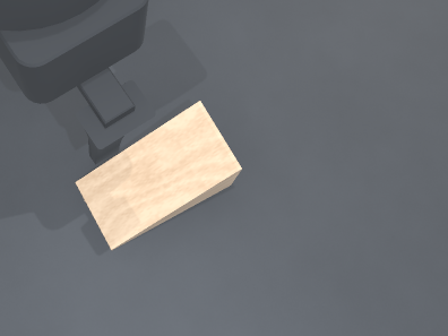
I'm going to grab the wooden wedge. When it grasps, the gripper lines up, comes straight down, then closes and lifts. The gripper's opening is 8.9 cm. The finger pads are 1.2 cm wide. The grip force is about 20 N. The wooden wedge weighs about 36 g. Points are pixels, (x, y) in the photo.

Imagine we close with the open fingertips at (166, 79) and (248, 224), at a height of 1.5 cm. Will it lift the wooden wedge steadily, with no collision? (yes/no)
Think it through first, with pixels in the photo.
Way in: clear.
The fingers overlap it by 2.1 cm from their tips.
Width at the pads: 4.0 cm
Once gripped, the pads press on it head-on.
Weight: about 36 g
Center of mass: (171, 169), 2.3 cm horizontally from the middle of where it's gripped
The pads can hold that.
Answer: yes
